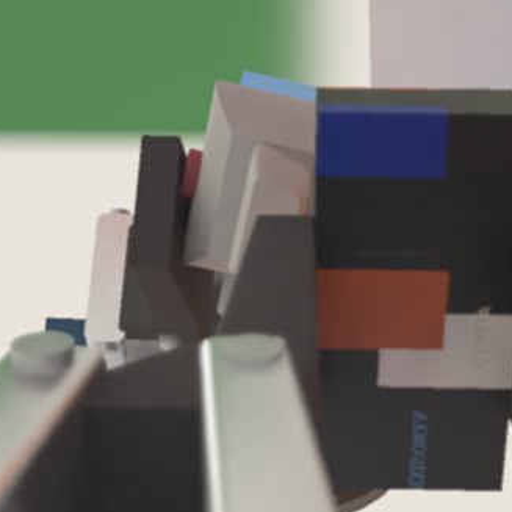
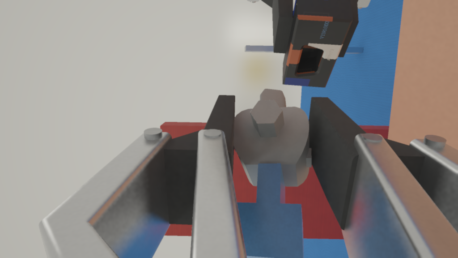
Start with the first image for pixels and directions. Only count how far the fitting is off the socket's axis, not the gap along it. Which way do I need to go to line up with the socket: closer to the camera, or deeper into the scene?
Closer to the camera.
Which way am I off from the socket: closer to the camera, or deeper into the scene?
Deeper into the scene.
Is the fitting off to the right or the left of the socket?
It's off to the left.
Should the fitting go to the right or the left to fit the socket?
It should go to the right.
